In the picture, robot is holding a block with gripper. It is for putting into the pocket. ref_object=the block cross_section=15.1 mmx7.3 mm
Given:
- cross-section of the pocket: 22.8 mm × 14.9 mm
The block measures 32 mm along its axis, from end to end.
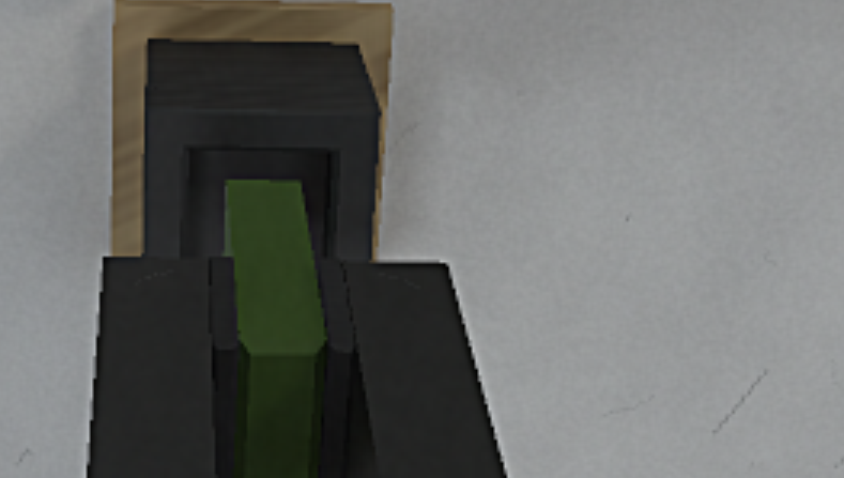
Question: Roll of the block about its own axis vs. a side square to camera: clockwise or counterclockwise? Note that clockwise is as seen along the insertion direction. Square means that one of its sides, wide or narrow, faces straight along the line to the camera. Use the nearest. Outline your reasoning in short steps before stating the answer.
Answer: Across its leading end, its midline runs from (233, 243) to (286, 244)
Square to the camera, that would run from (233, 246) to (286, 241)
So it's rolled about 8° clockwise
So: Clockwise

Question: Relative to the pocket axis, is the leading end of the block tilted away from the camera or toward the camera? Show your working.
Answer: Leading end at (259, 244)
30 mm back along its center line: (278, 410)
If it were straight, that would be at (277, 392)
The difference has a component of 18.6 px away from the camera
At about 10.43 px/mm, that's 18.6 / 10.43 = 1.8 mm
Its rear end leans asin(1.8 / 30) = 3° that way, so its leading end points toward the camera
So: Toward

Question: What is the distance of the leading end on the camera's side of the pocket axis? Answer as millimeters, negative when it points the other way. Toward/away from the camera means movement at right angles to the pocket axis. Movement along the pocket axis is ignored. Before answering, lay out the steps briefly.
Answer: Leading end at (259, 244), pocket at (257, 254)
Gap along the axis ≈ 7.5 mm
Pushed straight in, it lands at (256, 214)
Its miss has a component of 39.9 px toward the camera
Scale that way ≈ 8.69 px/mm
Offset = 39.9 / 8.69 = 4.6 mm
So: 4.6
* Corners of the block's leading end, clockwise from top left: (235, 184), (289, 185), (283, 302), (230, 301)
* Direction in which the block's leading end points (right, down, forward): [-0.02, -0.40, 0.92]
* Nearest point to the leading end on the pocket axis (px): (260, 285)
